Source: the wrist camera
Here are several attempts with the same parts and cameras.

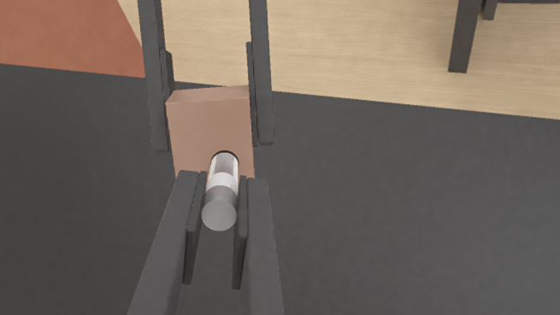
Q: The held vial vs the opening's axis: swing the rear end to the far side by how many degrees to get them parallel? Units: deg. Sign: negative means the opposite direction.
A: 0

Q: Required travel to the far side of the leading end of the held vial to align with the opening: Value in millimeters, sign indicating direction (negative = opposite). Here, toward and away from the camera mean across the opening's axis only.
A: 0.0

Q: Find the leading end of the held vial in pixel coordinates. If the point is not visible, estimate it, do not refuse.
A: (224, 164)

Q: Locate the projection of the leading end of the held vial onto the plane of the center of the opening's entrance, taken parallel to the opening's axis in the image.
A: (224, 163)

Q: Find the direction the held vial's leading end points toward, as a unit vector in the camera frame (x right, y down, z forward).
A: [0.02, -0.40, 0.92]

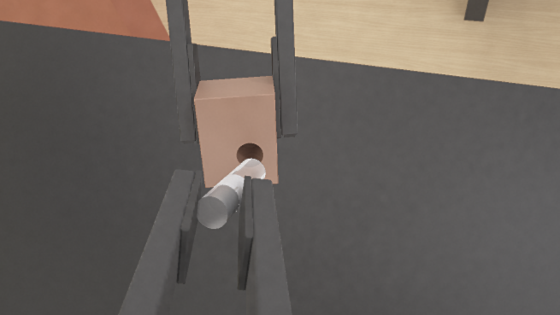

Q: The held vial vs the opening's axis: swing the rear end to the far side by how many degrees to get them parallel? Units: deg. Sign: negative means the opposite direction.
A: 10

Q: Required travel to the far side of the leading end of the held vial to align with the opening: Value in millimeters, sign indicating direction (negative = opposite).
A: -0.6

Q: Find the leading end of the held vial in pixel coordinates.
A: (253, 170)

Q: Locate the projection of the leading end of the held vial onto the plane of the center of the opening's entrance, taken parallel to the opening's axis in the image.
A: (252, 156)

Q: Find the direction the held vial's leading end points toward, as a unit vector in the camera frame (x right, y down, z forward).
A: [0.31, -0.32, 0.89]

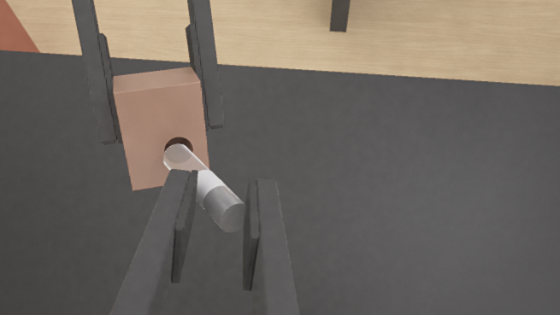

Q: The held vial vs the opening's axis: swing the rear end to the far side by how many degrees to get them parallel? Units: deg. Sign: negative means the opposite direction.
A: -9

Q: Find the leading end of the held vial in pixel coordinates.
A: (175, 155)

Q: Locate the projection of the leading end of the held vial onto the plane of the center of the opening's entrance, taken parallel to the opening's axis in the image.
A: (173, 151)

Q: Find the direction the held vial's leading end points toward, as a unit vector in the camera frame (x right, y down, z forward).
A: [-0.50, -0.49, 0.72]

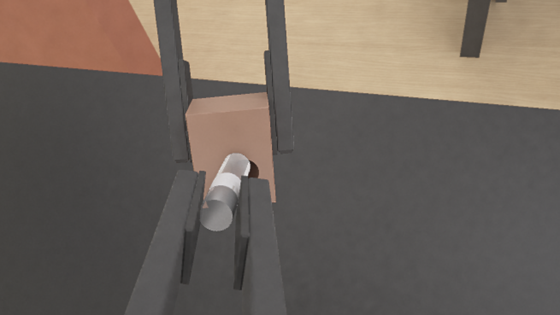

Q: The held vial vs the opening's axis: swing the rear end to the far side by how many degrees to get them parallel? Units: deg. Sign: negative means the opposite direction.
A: 1

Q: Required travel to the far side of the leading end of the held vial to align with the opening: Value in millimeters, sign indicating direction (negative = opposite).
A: 3.4

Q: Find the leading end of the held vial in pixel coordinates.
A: (237, 165)

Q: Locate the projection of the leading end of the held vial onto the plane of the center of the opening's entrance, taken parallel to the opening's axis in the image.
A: (237, 164)

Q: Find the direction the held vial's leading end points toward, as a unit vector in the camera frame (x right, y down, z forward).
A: [0.15, -0.39, 0.91]

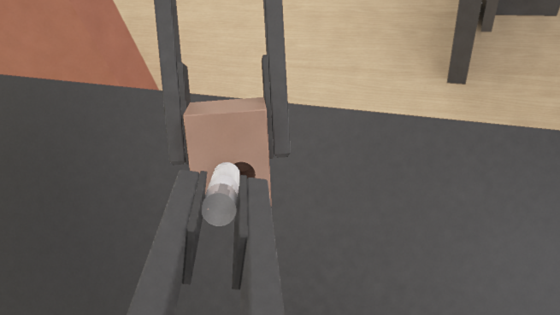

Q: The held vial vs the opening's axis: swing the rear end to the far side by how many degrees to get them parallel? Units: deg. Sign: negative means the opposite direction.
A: 6

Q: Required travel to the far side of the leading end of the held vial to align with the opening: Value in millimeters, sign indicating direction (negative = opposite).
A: 0.1

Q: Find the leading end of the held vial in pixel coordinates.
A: (226, 174)

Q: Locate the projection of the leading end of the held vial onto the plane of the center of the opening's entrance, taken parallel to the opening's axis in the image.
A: (226, 174)

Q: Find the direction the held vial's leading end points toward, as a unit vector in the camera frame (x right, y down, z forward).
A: [0.04, -0.27, 0.96]

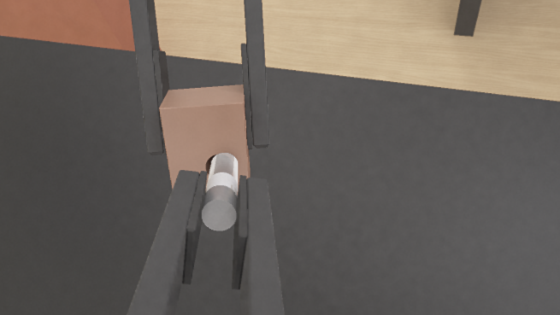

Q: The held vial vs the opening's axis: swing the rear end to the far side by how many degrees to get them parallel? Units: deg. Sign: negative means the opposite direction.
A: 5

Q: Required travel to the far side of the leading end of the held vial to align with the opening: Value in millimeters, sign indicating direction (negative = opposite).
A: 1.6

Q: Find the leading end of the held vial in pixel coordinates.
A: (224, 164)

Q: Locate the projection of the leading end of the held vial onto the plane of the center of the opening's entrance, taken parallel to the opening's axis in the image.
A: (224, 164)

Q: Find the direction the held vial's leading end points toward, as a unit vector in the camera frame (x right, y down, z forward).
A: [0.02, -0.40, 0.92]

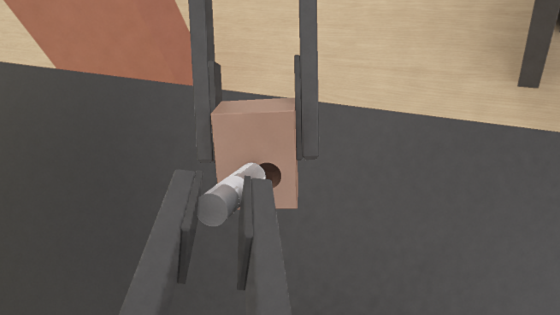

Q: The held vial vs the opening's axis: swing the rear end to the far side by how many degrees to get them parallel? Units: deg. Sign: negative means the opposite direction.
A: 3

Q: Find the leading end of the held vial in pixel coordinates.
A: (252, 175)

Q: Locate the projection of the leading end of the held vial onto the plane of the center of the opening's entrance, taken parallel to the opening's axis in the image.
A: (253, 174)

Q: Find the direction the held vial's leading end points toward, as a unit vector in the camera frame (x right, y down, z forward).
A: [0.32, -0.27, 0.91]

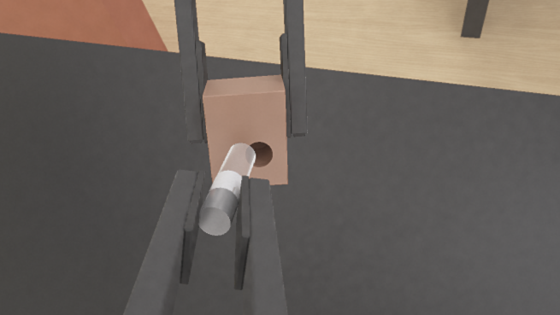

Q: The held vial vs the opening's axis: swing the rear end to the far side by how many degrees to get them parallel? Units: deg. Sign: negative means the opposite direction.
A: -4

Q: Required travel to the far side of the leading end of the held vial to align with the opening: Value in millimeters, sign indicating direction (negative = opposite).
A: 3.6

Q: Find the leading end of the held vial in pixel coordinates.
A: (242, 154)

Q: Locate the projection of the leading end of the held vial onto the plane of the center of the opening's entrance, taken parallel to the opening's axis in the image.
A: (242, 146)

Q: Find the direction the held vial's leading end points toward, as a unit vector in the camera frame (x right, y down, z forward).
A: [0.21, -0.52, 0.83]
